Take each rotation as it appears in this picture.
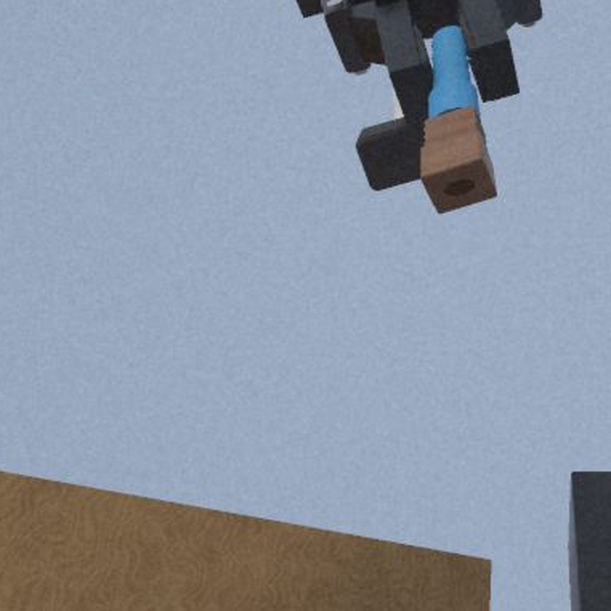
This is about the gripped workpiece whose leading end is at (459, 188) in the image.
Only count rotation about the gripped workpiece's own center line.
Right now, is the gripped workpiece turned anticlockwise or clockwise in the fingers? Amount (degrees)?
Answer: anticlockwise, 6°
